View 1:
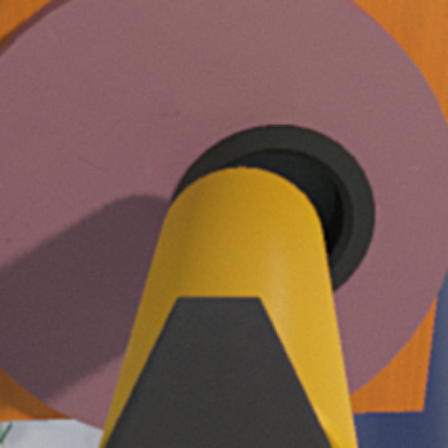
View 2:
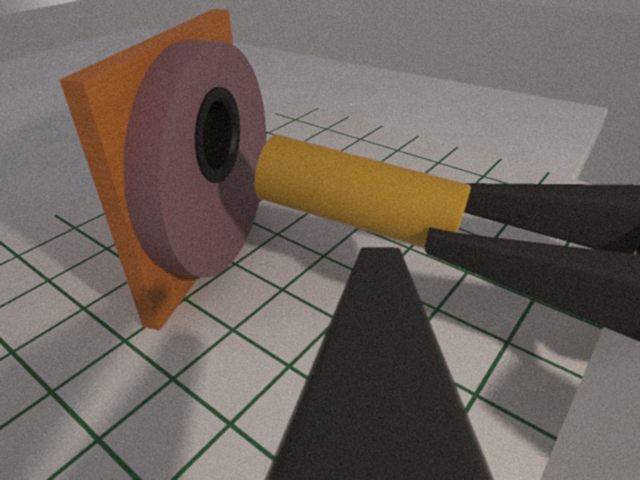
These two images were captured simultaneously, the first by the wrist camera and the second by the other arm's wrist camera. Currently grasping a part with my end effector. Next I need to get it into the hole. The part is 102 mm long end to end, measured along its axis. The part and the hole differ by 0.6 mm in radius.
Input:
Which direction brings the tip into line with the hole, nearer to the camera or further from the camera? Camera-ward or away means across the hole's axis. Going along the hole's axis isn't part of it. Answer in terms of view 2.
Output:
Further

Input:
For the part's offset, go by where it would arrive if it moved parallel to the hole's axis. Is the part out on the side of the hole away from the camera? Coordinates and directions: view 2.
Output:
No

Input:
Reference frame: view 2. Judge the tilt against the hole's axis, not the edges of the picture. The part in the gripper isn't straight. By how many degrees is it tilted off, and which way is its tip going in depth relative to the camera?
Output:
2°, tip away from the camera

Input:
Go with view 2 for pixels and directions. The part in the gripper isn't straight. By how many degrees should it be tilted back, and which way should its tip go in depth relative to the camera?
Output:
2°, tip toward the camera

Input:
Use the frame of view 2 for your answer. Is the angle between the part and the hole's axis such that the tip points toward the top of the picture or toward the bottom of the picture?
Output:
Up

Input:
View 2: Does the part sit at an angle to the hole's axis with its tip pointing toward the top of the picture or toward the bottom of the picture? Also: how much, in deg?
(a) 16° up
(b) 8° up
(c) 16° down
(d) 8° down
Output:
b
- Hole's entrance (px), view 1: [271, 225]
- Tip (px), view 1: [240, 246]
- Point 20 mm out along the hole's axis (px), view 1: [281, 259]
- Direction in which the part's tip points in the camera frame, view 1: [0.15, -0.41, 0.90]
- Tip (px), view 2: [270, 167]
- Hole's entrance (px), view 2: [220, 136]
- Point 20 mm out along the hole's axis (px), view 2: [254, 139]
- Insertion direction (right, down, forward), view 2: [-0.96, -0.15, 0.23]
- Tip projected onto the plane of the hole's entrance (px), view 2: [216, 160]
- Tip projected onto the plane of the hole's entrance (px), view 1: [229, 194]
